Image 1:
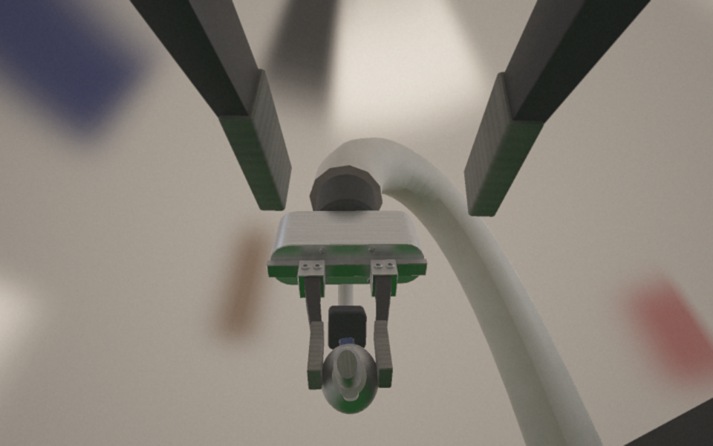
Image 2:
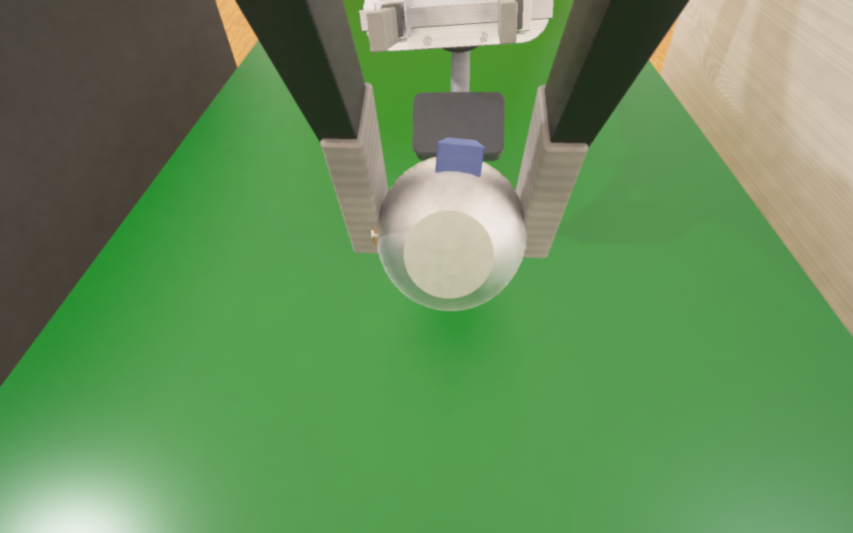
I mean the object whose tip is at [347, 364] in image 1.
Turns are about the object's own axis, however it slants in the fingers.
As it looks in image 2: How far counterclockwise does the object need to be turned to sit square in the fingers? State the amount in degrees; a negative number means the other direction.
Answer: +4
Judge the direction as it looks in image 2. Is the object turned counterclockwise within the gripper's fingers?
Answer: No
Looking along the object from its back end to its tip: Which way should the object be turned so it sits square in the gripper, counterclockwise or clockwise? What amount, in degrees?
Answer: Counterclockwise, 4°
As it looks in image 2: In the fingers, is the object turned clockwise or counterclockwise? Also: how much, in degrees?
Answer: Clockwise, 4°
